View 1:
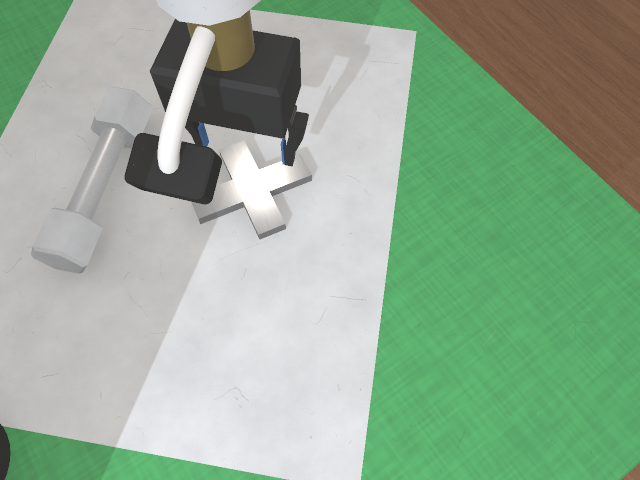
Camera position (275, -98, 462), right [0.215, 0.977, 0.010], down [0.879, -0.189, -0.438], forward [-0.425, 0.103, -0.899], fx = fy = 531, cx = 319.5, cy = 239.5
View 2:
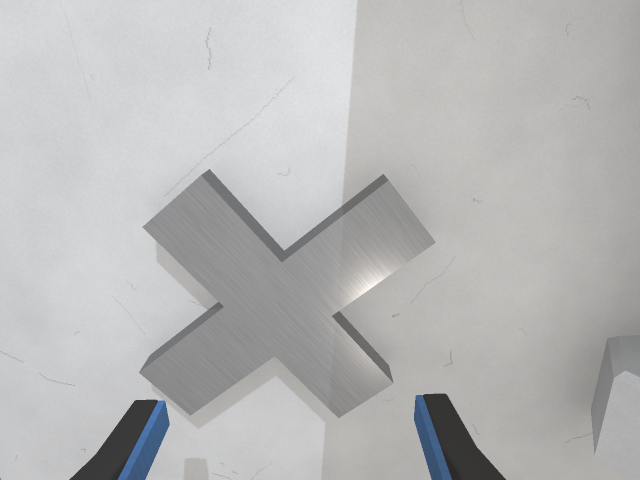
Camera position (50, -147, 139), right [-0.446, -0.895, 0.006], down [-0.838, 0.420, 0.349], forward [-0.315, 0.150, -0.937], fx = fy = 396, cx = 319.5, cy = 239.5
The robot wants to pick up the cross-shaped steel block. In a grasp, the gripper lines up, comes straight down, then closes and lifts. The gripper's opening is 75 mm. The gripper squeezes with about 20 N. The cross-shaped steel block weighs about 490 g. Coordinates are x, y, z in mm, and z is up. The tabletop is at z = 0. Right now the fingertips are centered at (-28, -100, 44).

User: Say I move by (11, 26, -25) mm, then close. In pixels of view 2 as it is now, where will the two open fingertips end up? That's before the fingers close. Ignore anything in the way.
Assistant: (116, 363) and (321, 359)

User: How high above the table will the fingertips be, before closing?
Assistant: 18 mm

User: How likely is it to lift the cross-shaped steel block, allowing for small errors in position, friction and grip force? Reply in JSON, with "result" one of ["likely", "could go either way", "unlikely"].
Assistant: {"result": "unlikely"}

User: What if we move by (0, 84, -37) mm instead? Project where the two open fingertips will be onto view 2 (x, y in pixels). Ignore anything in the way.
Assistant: (33, 416) and (210, 412)

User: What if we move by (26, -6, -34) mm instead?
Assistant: (176, 285) and (382, 280)
